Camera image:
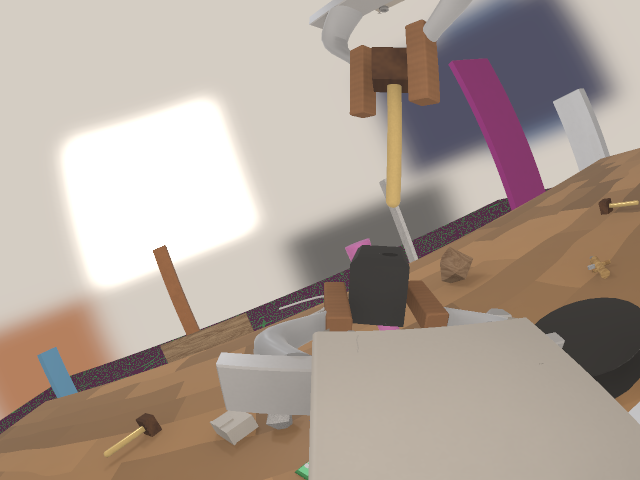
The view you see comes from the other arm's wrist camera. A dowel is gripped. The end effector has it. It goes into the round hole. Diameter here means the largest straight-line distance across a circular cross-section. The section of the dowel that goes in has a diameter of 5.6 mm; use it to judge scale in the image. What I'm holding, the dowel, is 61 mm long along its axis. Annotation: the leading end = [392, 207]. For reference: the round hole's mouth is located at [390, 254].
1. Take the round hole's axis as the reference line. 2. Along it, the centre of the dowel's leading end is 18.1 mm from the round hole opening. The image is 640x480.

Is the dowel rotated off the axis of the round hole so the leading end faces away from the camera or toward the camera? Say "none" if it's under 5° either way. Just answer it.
none
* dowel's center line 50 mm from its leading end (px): [394, 81]
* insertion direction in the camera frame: [-0.02, 0.99, 0.16]
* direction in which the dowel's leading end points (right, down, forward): [-0.02, 0.99, 0.16]
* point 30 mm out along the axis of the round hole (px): [393, 176]
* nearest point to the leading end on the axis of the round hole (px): [392, 207]
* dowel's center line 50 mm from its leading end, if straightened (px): [394, 81]
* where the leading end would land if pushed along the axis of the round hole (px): [390, 254]
